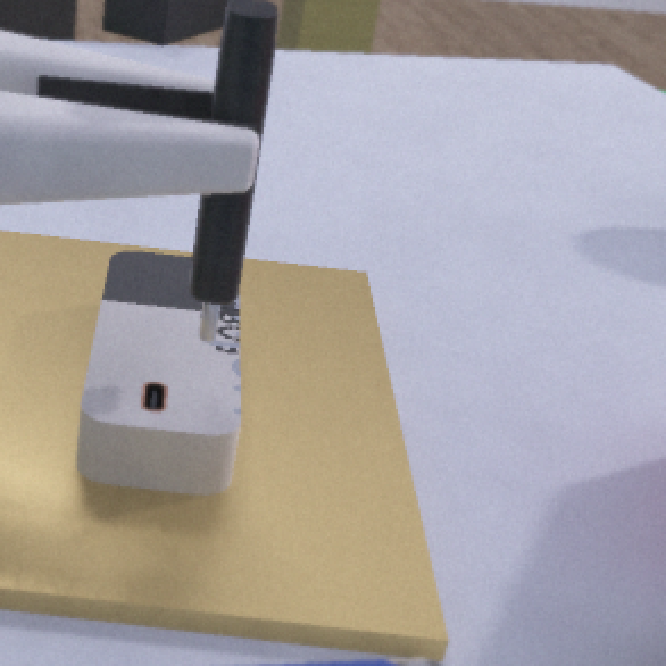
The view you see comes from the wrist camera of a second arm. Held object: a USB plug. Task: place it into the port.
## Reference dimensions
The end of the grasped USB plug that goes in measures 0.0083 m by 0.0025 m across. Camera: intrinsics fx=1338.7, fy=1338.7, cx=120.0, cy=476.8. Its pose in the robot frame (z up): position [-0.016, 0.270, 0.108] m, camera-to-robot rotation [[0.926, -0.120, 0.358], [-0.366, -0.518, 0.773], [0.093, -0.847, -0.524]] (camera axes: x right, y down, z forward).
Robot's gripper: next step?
Move the USB plug 6.6 mm to the left and 6.6 mm nearer to the camera. Then guide it straight in.
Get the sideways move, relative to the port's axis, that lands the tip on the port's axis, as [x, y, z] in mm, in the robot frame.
[-8.9, -2.9, 0.0]
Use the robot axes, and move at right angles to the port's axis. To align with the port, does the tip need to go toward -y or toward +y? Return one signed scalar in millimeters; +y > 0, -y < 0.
-2.9
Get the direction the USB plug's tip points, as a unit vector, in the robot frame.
[0.00, 0.00, -1.00]
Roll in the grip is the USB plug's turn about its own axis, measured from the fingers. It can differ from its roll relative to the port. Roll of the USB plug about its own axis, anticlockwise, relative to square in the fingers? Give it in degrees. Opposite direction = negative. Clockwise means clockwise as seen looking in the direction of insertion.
-3
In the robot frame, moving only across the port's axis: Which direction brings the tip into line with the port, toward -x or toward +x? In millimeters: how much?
-x, 8.9 mm
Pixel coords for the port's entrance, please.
x=154, y=396
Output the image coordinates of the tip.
x=207, y=331
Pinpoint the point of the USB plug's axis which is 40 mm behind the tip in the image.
x=245, y=63
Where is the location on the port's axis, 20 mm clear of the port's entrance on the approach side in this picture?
x=169, y=273
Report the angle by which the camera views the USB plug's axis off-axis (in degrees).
65 deg
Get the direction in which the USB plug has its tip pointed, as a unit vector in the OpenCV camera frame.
[-0.09, 0.85, 0.52]
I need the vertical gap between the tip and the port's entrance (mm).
8.7 mm
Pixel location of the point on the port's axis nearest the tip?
x=160, y=344
